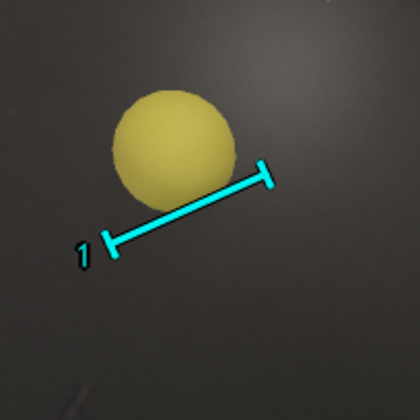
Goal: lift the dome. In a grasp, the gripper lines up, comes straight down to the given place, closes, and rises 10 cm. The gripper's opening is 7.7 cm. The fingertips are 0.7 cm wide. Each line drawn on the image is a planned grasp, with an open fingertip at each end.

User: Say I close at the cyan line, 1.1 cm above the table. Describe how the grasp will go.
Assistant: A finger catches its edge, and pushes it aside.
